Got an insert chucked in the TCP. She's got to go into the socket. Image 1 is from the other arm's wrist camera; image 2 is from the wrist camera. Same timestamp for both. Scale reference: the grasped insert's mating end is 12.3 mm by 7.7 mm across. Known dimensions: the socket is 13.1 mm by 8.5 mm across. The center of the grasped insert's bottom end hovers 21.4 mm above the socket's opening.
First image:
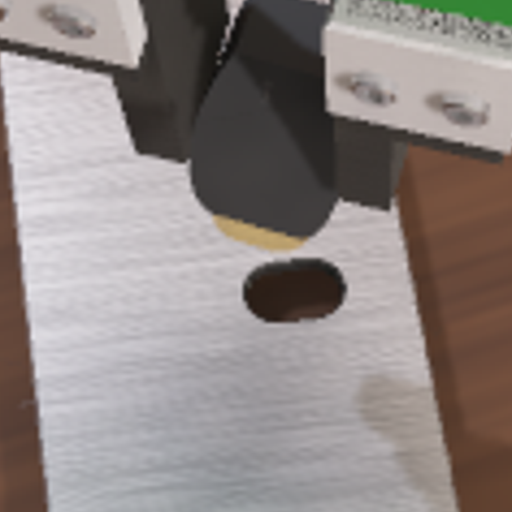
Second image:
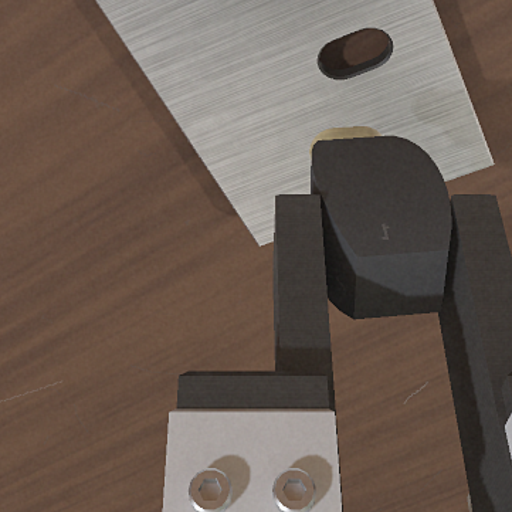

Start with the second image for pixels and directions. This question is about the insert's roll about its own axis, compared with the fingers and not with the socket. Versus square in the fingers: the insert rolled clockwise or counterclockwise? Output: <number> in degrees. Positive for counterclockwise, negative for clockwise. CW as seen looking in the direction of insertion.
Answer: 1
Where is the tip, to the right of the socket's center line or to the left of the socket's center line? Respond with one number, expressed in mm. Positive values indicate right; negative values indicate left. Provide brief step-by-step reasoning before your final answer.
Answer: Tip at (346, 146), socket at (355, 54)
Gap along the axis ≈ 21.4 mm
Pushed straight in, it lands at (329, 68)
Its miss has a component of 28.3 px left
Scale that way ≈ 5.58 px/mm
Offset = 28.3 / 5.58 = 5.1 mm
So: -5.1
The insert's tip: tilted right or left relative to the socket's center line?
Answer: Left
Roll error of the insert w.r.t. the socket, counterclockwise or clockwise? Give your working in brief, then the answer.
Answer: Across its tip, its midline runs from (310, 148) to (381, 144)
Matched to the socket, that would run from (313, 161) to (379, 131)
So it's rolled about 24° clockwise
So: Clockwise
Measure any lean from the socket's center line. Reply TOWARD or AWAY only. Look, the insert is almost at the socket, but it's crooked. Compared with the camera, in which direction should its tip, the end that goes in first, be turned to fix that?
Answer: TOWARD
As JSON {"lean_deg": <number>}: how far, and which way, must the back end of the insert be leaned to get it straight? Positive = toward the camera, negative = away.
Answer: {"lean_deg": -8}
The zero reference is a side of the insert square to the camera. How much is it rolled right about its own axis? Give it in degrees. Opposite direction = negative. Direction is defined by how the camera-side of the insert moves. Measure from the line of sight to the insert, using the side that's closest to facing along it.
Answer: 20
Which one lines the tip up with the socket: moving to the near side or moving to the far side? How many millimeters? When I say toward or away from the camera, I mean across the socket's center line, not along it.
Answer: Near side, 1.7 mm
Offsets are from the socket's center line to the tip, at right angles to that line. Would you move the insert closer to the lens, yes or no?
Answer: Yes
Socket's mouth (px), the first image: (294, 290)
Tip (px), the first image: (261, 223)
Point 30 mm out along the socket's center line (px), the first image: (306, 175)
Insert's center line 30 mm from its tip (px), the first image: (295, 54)
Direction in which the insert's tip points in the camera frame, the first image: [-0.11, 0.48, 0.87]
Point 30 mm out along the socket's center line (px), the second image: (385, 168)
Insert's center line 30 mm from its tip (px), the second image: (393, 268)
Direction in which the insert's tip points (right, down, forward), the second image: [-0.10, -0.46, 0.88]
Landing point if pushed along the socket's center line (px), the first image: (256, 300)
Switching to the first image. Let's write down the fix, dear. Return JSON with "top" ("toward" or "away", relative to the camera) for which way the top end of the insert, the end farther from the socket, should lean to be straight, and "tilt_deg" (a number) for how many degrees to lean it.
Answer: {"top": "toward", "tilt_deg": 8}
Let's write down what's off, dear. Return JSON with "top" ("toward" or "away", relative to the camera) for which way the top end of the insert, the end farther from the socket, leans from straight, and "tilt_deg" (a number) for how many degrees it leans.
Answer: {"top": "away", "tilt_deg": 8}
